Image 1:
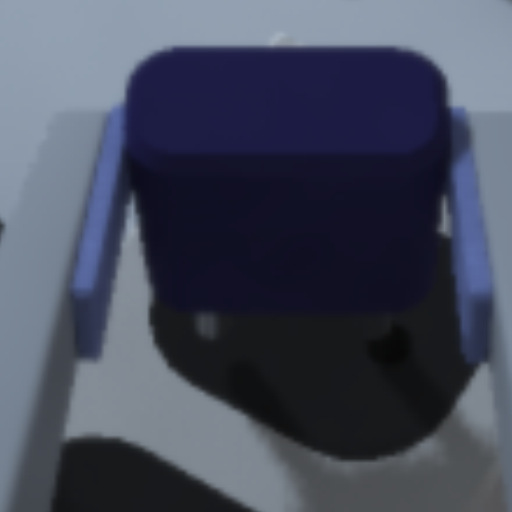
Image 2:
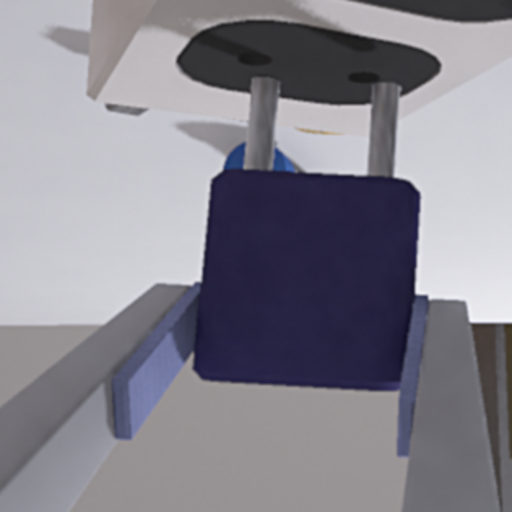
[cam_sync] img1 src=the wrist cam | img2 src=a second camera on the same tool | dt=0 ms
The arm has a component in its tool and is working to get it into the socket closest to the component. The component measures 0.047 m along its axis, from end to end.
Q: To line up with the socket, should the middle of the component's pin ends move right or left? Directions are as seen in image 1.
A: right
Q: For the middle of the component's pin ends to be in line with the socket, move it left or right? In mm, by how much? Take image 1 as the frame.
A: right, 3.7 mm
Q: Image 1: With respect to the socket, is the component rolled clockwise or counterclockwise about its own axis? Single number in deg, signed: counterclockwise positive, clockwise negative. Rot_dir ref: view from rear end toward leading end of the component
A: 31
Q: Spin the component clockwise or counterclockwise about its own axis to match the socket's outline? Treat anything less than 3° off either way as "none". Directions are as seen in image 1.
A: clockwise
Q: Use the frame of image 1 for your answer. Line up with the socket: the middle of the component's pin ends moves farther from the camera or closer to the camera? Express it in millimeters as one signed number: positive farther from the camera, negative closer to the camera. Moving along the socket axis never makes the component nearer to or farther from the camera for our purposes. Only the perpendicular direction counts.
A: 2.8
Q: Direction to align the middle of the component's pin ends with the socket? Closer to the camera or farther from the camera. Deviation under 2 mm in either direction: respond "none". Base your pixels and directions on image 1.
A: farther
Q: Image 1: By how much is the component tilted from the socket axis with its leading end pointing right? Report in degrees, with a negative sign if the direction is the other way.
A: -5
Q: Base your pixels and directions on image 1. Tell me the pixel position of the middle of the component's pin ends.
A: [293, 325]
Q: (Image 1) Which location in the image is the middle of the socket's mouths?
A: [321, 310]
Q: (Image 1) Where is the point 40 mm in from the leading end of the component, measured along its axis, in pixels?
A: [287, 139]
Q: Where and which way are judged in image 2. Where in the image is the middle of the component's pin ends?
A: [326, 80]
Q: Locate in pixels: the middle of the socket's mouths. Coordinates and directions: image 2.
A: [310, 68]
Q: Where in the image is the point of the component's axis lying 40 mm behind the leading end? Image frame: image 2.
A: [306, 338]
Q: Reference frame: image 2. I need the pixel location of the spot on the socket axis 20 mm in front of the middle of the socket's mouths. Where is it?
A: [309, 189]
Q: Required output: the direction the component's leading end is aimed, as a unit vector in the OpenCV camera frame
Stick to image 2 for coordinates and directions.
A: [0.06, -0.99, 0.16]
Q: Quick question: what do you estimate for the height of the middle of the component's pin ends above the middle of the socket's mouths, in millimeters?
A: 3.3 mm
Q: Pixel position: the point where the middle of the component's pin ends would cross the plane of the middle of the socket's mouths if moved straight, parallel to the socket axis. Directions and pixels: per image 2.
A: [326, 60]
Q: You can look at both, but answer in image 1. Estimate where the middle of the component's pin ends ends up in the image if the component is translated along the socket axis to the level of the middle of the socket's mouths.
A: [296, 336]
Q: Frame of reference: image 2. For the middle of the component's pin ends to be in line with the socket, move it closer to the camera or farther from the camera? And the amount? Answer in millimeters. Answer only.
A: farther, 3.9 mm
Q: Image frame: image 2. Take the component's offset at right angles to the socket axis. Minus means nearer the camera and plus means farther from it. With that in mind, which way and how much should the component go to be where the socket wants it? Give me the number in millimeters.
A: +3.9 mm
